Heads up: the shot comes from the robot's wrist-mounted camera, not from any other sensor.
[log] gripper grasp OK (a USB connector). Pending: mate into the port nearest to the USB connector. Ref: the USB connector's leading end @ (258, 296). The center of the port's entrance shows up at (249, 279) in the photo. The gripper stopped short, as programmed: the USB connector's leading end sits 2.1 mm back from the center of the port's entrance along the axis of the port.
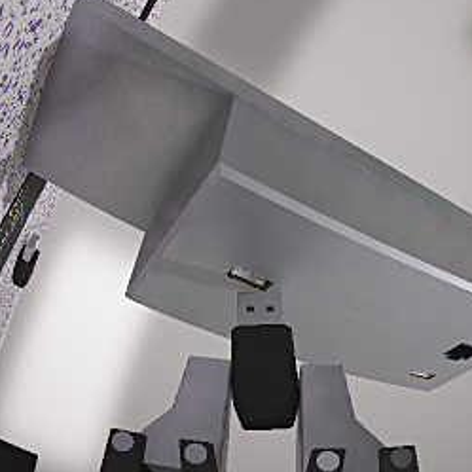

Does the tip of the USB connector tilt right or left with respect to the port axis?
Left

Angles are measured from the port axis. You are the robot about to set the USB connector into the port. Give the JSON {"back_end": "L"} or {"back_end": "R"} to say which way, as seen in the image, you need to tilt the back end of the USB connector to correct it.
{"back_end": "L"}

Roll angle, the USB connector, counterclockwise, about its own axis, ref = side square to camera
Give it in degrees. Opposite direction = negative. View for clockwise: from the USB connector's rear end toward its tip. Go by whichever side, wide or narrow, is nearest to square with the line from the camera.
-3

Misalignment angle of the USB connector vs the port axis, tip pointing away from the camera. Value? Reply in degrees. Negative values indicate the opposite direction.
0

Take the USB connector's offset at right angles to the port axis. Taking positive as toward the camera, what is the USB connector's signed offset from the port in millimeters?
-4.6 mm

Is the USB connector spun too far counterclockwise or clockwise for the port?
Counterclockwise

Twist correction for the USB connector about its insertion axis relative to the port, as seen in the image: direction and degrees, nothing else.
clockwise 30°

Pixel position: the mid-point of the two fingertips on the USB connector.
(265, 375)

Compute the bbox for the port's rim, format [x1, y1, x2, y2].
[225, 266, 274, 291]

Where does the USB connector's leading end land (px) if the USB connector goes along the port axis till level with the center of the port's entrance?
(259, 289)
